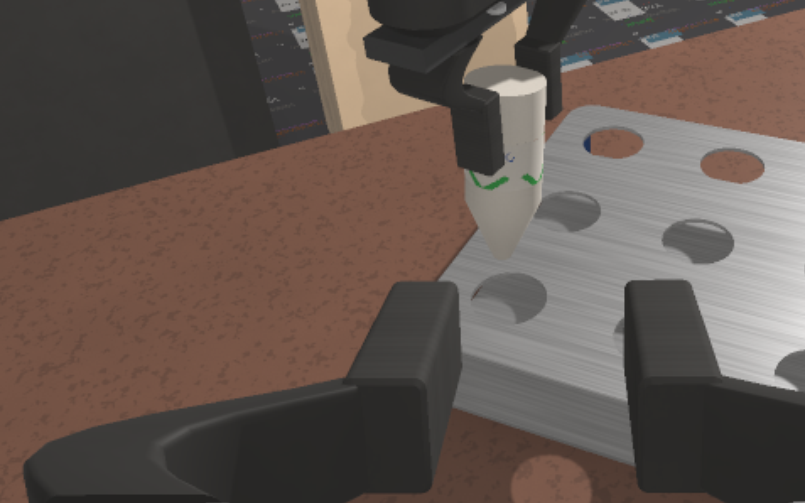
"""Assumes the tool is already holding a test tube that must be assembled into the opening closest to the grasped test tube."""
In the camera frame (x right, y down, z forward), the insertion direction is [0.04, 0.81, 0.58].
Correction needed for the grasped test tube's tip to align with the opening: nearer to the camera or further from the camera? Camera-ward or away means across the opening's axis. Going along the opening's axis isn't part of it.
Nearer
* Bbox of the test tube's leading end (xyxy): [492, 249, 511, 260]
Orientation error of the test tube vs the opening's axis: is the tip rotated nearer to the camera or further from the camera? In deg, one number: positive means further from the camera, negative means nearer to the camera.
-6
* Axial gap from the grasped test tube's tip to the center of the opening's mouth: 16.9 mm
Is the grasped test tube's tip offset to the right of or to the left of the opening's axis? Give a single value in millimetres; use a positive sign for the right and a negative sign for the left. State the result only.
-0.8
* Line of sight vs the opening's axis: 47 degrees
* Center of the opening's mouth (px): (508, 297)
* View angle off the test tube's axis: 56 degrees
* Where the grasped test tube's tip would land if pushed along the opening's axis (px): (506, 294)
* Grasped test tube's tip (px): (502, 254)
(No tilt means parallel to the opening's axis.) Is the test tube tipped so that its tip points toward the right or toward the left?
Its tip points toward the left.
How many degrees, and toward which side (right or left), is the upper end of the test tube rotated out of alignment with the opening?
6° to the right
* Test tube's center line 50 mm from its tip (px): (504, 110)
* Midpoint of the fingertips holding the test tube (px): (512, 137)
